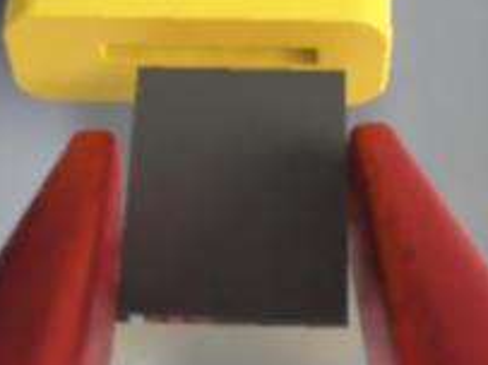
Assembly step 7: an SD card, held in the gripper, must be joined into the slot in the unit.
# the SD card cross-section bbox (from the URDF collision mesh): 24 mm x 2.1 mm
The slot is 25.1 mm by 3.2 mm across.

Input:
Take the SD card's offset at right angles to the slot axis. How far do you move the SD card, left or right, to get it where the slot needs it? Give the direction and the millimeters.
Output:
3.7 mm left
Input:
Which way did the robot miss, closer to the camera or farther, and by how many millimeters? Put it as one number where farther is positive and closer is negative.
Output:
+1.5 mm
